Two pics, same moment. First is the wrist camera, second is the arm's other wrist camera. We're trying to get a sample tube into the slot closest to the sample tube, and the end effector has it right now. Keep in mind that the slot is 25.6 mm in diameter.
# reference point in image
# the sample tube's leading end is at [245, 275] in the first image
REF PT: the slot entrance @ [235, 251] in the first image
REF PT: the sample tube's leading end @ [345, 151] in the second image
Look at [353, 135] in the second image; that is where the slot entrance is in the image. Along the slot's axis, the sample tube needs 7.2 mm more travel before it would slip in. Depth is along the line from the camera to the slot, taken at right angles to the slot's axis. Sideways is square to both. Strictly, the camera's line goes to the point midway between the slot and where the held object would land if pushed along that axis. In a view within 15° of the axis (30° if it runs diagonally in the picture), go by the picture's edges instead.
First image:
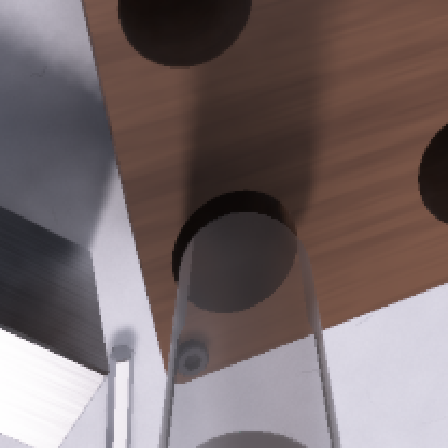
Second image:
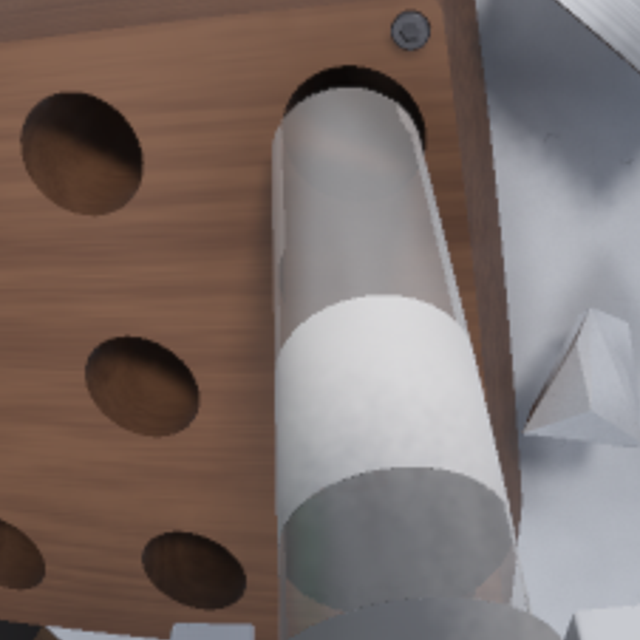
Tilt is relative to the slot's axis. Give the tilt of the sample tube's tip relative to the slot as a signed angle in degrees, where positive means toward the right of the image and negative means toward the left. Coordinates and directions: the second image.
-16°

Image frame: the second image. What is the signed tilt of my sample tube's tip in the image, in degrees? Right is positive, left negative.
-16°
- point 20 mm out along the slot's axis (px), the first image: [265, 322]
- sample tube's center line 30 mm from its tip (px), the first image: [248, 385]
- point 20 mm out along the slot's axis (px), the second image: [330, 182]
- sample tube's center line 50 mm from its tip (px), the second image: [371, 344]
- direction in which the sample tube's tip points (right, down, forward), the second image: [0.00, -0.48, 0.88]
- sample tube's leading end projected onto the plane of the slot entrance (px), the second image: [353, 135]
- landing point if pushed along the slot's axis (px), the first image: [235, 251]
